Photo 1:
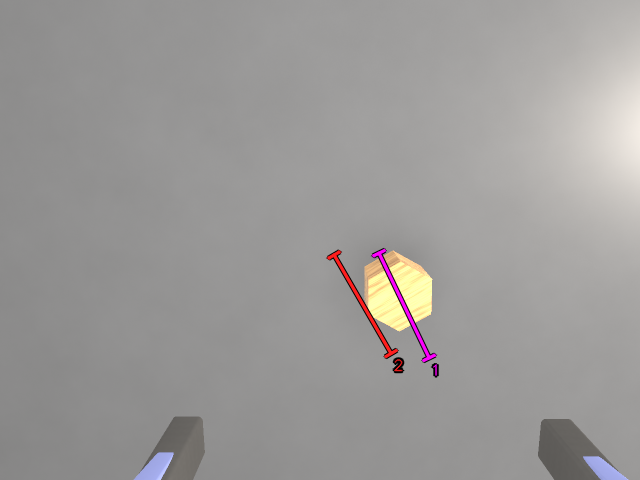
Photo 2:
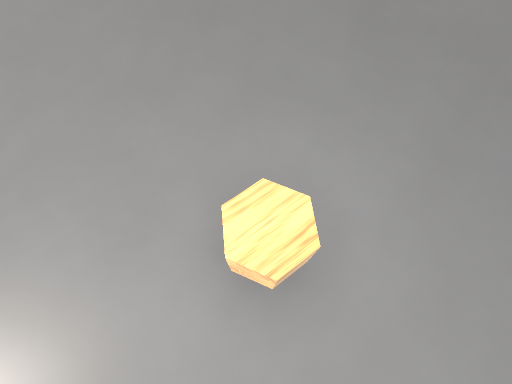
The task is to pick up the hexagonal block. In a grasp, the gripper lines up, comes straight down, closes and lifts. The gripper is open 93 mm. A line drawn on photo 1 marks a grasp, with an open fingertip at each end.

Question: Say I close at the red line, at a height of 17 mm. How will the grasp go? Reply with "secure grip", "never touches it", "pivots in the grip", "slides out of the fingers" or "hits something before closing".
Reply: slides out of the fingers
